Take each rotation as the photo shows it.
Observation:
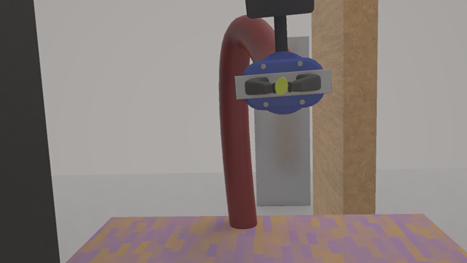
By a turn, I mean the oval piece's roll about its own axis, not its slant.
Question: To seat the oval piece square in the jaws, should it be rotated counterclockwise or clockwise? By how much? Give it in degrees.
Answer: counterclockwise, 10.2°
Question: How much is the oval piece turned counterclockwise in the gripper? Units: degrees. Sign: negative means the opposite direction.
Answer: -10.2
